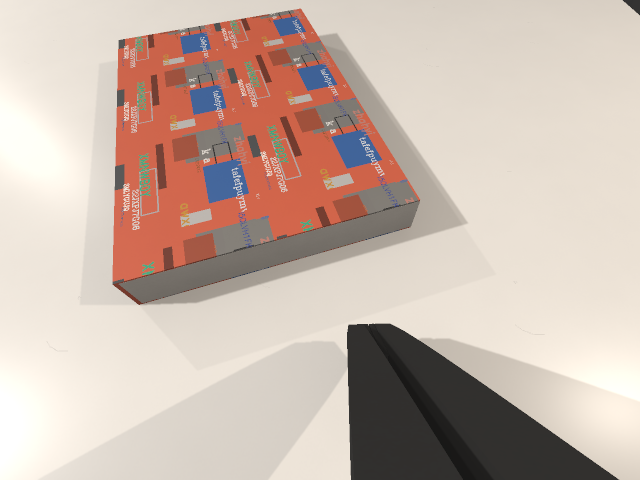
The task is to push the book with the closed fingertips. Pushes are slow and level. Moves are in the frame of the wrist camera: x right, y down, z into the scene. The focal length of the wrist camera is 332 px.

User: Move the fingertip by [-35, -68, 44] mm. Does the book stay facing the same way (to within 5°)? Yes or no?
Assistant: Yes

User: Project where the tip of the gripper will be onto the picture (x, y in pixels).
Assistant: [291, 188]
